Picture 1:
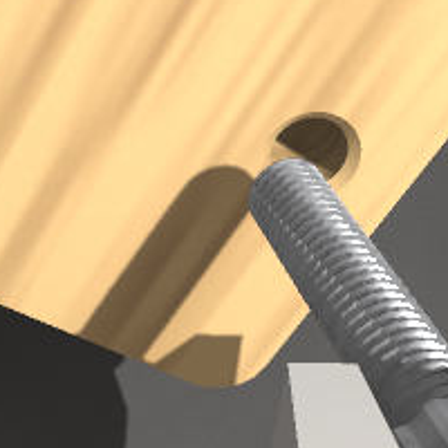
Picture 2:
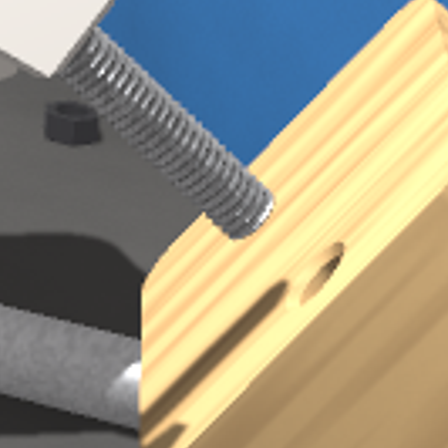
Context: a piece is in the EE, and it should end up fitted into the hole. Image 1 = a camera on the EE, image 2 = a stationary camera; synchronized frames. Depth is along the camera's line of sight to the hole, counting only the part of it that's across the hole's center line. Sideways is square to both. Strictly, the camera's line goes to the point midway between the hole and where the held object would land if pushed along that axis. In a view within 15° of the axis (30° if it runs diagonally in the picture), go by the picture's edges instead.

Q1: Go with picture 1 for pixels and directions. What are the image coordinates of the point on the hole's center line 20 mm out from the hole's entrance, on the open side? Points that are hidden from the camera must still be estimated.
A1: [346, 264]

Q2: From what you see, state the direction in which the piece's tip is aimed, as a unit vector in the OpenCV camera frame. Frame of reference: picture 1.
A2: [-0.21, -0.64, 0.74]

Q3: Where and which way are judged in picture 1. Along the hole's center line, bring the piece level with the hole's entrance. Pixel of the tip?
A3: [270, 145]

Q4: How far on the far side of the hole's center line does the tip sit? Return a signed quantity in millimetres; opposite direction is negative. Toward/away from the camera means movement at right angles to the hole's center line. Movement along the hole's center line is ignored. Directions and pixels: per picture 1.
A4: -3.1

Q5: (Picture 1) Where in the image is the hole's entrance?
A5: [310, 158]

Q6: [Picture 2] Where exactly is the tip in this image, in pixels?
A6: [252, 217]

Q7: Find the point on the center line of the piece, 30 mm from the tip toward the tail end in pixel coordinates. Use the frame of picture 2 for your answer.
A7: [86, 58]

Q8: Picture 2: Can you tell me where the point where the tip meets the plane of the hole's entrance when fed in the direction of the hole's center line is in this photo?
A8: [309, 265]

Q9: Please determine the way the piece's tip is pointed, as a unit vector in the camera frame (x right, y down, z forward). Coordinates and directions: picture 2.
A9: [0.70, 0.67, 0.24]

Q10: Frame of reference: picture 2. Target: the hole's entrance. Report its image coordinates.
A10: [315, 275]

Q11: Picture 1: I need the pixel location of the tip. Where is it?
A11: [284, 192]

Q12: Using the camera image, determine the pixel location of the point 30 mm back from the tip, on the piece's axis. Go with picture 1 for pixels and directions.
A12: [408, 375]

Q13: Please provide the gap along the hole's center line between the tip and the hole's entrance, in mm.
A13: 9.4 mm
